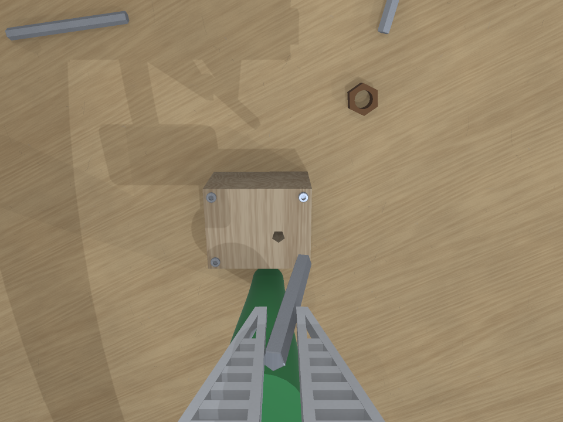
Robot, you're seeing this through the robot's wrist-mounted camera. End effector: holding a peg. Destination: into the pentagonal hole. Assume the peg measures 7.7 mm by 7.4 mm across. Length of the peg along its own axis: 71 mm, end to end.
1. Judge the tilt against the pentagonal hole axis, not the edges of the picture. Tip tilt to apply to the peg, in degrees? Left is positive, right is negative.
+11°
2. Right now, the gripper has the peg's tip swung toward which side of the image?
Right
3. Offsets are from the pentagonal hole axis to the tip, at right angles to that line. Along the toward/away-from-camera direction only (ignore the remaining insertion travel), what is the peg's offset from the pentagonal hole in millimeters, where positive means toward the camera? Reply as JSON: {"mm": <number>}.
{"mm": 20.3}
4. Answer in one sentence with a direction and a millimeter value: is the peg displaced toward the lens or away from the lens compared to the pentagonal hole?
It is displaced 20.3 mm toward the lens.
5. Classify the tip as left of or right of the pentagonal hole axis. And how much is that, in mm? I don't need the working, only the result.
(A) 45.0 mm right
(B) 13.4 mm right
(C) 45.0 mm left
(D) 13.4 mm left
B
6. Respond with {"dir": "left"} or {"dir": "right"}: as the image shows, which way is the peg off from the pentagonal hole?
{"dir": "right"}
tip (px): [303, 260]
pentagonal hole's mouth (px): [278, 236]
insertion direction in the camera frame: [0.00, -0.33, 0.95]
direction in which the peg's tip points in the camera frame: [0.18, -0.32, 0.93]
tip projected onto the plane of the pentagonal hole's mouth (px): [297, 207]
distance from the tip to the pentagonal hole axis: 24.3 mm
